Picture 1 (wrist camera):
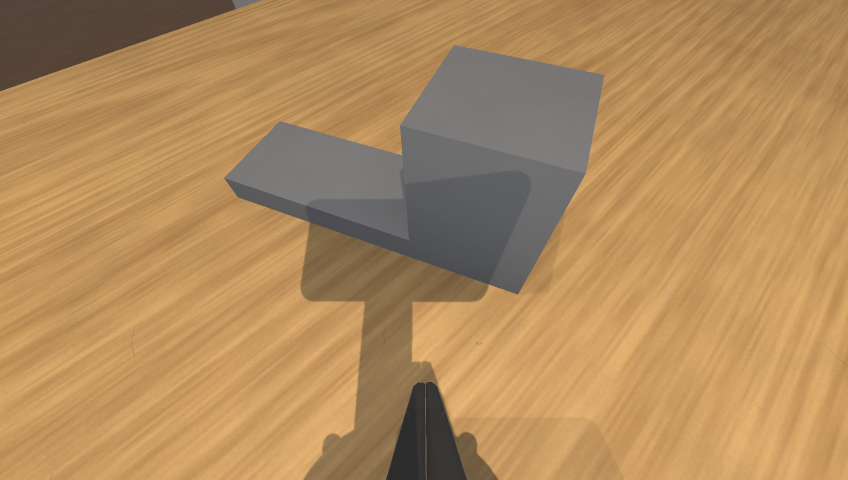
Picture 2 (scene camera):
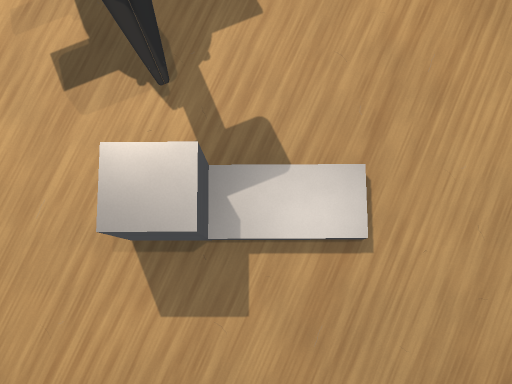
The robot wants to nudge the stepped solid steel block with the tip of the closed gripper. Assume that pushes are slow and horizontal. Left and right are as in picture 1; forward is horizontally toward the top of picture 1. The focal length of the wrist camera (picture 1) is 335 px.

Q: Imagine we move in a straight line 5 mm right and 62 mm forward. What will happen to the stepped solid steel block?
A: It slides along with almost no turn.

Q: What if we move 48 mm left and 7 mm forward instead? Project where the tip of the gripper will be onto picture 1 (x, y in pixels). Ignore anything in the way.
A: (255, 360)
